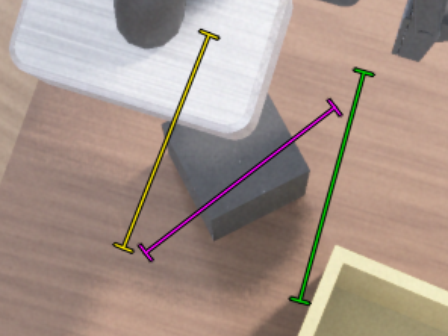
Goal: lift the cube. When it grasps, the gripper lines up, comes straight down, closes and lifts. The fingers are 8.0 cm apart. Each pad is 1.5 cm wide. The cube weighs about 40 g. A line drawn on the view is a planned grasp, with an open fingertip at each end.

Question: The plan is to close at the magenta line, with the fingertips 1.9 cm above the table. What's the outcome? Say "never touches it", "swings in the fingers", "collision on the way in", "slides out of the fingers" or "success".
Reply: success
